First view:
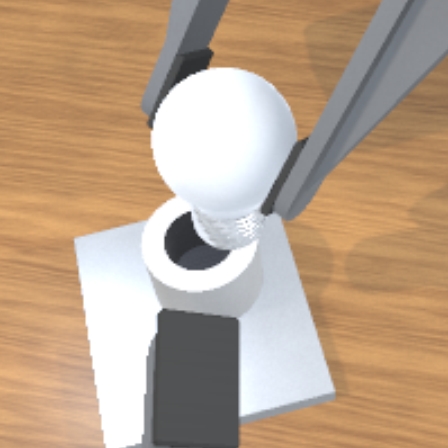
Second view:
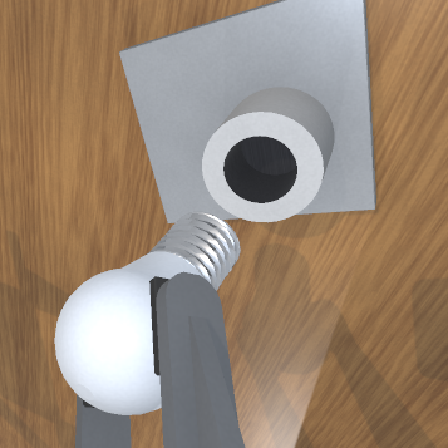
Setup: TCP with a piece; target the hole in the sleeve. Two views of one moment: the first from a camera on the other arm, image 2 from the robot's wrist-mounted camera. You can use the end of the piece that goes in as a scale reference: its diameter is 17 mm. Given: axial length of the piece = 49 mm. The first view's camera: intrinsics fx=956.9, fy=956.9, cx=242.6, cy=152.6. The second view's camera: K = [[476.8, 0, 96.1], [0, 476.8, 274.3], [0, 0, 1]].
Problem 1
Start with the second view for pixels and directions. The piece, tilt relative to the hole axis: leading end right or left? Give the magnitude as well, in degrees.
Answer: 6° right

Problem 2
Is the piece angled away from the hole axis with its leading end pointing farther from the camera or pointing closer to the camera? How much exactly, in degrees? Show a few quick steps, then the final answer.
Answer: Leading end at (207, 240)
30 mm back along its center line: (140, 323)
If it were straight, that would be at (158, 321)
The difference has a component of 12.7 px farther from the camera
At about 3.45 px/mm, that's 12.7 / 3.45 = 3.7 mm
Its tail end leans asin(3.7 / 30) = 7° that way, so its leading end points closer to the camera
Answer: 7° closer

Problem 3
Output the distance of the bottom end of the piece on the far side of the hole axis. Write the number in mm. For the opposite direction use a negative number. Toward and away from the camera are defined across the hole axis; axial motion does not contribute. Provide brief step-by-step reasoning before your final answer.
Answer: The second view: leading end at (207, 240), hole at (259, 170)
The first view: leading end at (229, 216), hole at (199, 239)
Let g be the gap along the axis, d the offset away from the second view's camera, and s the offset to the right in the second view
s ≈ -2.1 mm
In the second view it looks 18.9 mm out along the axis: 0.45 g + 0.89 d + 0.02 s = 18.9
In the first view it looks 3.2 mm out along the axis: 0.53 g - 0.51 d + 0.67 s = 3.2
Solving: g = 19.6 mm, d = 11.4 mm
Answer: 11.4
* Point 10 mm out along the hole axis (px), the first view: (193, 217)
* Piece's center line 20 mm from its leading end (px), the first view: (227, 175)
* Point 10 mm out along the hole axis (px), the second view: (248, 188)
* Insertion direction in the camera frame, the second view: [0.47, -0.56, 0.68]
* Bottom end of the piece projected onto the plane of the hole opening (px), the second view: (230, 202)
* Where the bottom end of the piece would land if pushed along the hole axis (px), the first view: (238, 260)
